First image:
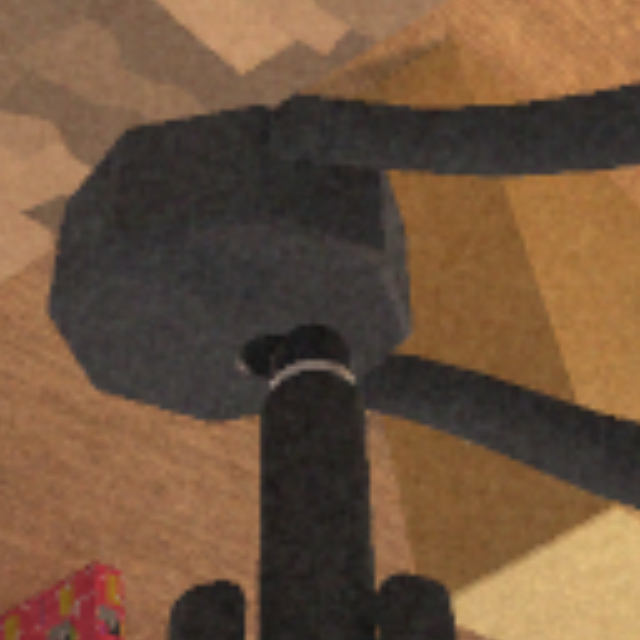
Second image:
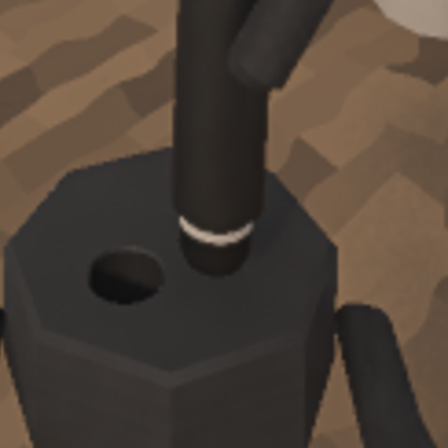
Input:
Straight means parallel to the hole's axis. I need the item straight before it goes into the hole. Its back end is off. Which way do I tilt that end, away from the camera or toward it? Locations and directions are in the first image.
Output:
Away from the camera.
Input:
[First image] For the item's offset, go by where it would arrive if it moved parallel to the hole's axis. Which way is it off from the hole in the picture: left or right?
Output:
Right
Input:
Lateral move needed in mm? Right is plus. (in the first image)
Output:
-4 mm
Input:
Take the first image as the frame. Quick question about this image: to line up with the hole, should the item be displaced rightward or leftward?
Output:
It should be displaced leftward.
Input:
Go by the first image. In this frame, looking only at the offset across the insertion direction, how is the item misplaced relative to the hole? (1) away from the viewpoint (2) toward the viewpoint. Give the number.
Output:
2
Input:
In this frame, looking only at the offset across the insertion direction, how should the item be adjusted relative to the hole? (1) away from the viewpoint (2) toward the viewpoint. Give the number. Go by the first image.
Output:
1
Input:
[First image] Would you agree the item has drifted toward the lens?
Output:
Yes
